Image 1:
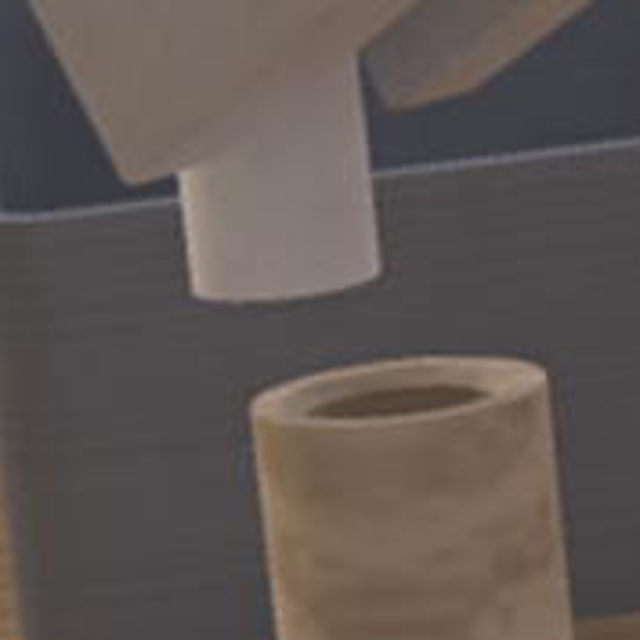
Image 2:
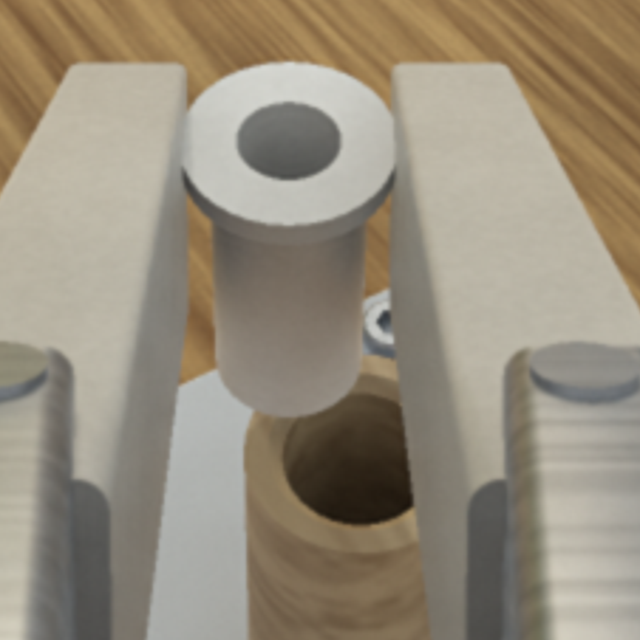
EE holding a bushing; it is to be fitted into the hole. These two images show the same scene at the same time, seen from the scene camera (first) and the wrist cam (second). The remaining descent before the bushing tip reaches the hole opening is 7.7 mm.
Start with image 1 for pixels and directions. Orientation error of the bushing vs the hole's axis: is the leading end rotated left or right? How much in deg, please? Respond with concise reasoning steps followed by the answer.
Leading end at x=286, y=280
10 mm back along its center line: x=266, y=111
If it were straight, that would be at x=266, y=111
The difference has a component of 0.0 px right
At about 17.29 px/mm, that's 0.0 / 17.29 = 0.0 mm
Its rear end leans asin(0.0 / 10) = 0° that way
=> 0 degrees
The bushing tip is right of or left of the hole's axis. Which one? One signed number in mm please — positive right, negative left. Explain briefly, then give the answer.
Leading end at x=286, y=280, hole at x=397, y=391
Gap along the axis ≈ 7.7 mm
Pushed straight in, it lands at x=301, y=409
Its miss has a component of 97.8 px left
Scale that way ≈ 16.96 px/mm
Offset = 97.8 / 16.96 = 5.8 mm
=> -5.8
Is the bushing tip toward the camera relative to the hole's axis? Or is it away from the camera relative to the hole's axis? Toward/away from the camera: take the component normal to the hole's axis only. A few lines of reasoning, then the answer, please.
Image 1: leading end at x=286, y=280, hole at x=397, y=391
Image 2: leading end at x=288, y=355, hole at x=359, y=449
Let g be the gap along the axis, d the offset away from image 1's camera, and s the offset to the right in image 1
s ≈ -5.8 mm
In image 1 it looks 7.1 mm out along the axis: 0.98 g + 0.21 d = 7.1
In image 2 it looks -5.5 mm across the axis (right is positive): 0.7 d + 0.72 s = -5.5
Solving: g = 7.7 mm, d = -1.9 mm
=> Toward
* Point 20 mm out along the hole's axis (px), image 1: x=360, y=56
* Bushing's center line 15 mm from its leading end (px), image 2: x=288, y=223
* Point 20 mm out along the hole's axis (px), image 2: x=365, y=281
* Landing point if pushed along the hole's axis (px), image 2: x=288, y=416
